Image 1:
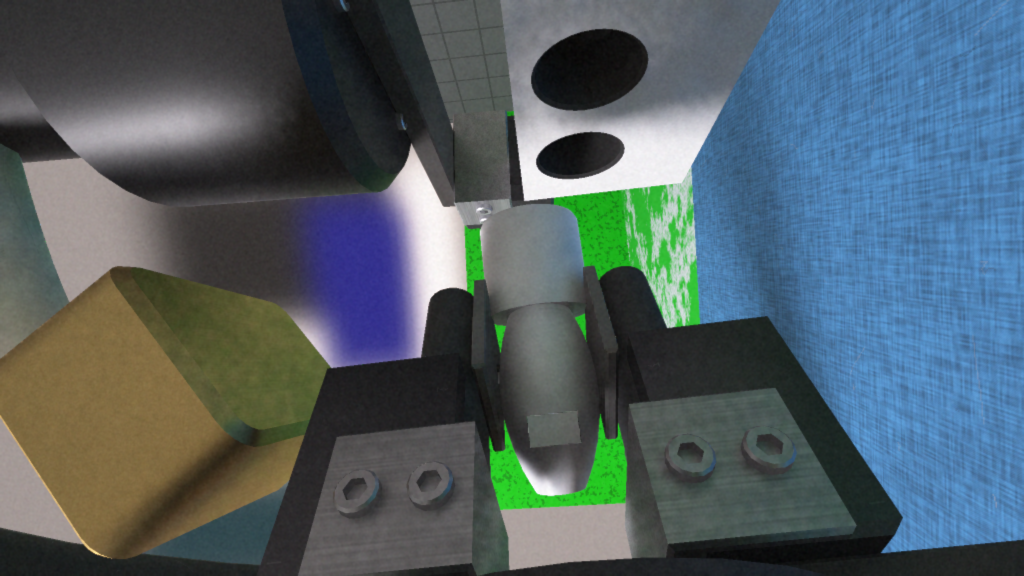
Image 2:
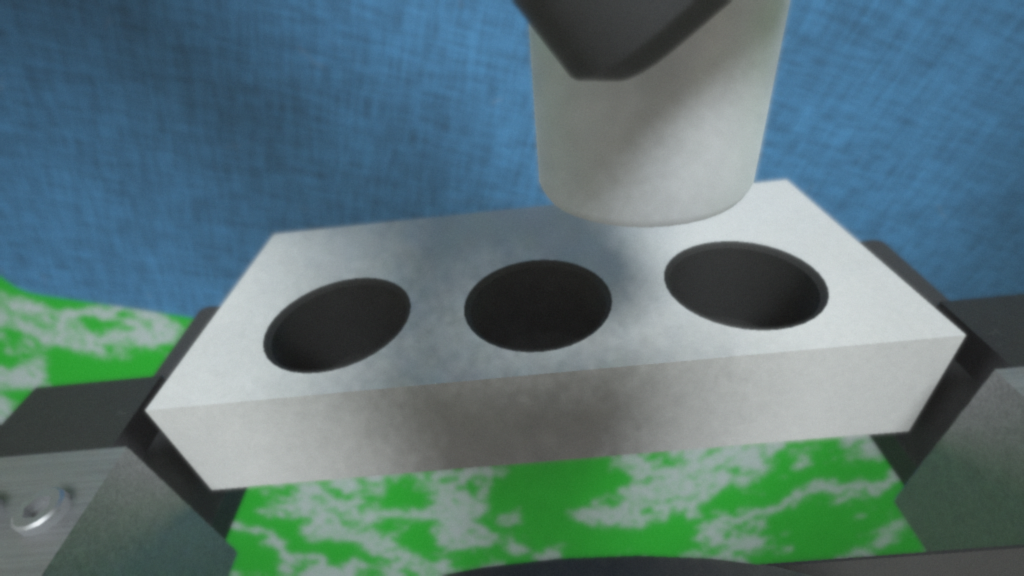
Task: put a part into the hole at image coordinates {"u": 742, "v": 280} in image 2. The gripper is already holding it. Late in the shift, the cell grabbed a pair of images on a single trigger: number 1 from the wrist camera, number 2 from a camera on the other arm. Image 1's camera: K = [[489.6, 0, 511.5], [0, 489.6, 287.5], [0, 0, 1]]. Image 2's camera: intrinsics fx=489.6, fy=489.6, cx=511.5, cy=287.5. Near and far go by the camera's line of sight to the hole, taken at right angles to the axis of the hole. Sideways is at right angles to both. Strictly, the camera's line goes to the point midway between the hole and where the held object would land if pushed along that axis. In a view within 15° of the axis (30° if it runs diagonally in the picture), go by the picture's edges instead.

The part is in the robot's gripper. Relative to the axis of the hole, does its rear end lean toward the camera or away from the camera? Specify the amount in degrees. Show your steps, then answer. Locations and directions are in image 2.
If it were straight, the part would be seen about 65° from end-on
It's seen about 66° from end-on
Its rear end leans 66 - 65 = 1° away from the camera, so its tip points toward the camera
Answer: away, 1°
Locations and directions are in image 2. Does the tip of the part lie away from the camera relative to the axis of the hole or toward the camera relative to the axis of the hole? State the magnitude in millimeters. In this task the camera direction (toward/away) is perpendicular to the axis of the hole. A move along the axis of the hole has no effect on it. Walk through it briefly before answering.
Image 2: tip at (641, 180), hole at (742, 280)
Image 1: tip at (528, 224), hole at (579, 157)
Let g be the gap along the axis, d the offset away from image 2's camera, and s the offset to the right in image 2
s ≈ -12.4 mm
In image 2 it looks 7.7 mm out along the axis: 0.82 g + 0.57 d + 0.05 s = 7.7
In image 1 it looks -11.9 mm across the axis (right is positive): 0.87 d - 0.5 s = -11.9
Solving: g = 24.6 mm, d = -20.8 mm
Answer: toward, 20.8 mm
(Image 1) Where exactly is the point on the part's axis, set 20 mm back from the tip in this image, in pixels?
(540, 322)
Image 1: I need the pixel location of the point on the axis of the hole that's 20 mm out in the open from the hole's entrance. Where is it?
(590, 232)
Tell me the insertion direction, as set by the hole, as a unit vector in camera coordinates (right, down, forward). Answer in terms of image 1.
[-0.09, -0.96, 0.27]
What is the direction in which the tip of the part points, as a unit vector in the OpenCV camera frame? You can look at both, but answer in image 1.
[-0.11, -0.96, 0.27]
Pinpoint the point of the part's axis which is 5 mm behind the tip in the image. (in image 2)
(644, 128)
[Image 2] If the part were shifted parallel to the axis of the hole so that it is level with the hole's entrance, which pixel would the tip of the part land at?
(631, 362)
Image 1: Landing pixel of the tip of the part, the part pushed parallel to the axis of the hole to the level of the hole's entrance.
(516, 118)
